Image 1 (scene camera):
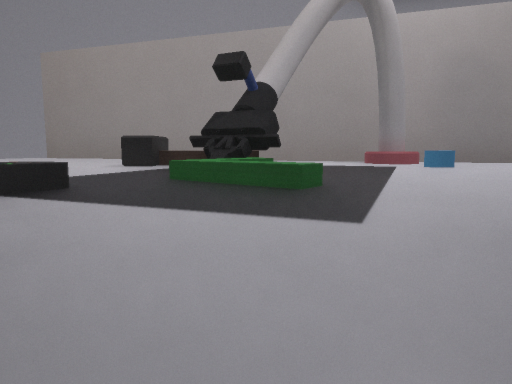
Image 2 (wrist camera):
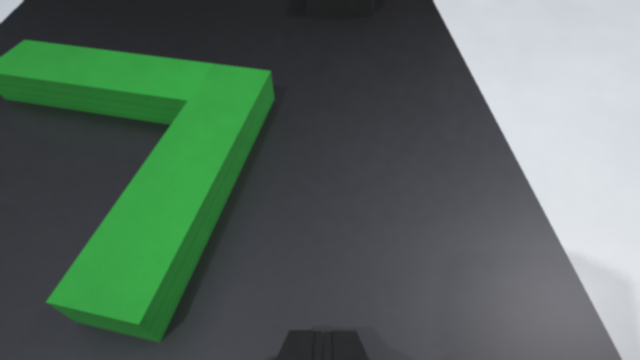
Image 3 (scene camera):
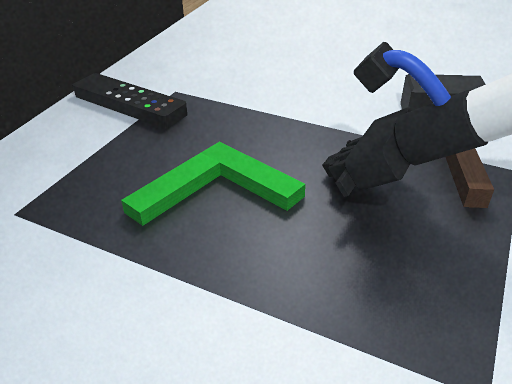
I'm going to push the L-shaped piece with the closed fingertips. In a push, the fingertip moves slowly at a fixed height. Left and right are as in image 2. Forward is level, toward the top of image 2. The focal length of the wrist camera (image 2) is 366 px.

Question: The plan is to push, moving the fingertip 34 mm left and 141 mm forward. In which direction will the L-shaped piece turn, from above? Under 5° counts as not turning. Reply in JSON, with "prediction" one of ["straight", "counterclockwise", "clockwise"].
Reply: {"prediction": "counterclockwise"}

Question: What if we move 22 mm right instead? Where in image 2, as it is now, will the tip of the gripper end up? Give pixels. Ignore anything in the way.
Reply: [405, 354]

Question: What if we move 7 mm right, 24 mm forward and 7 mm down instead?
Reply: [344, 281]
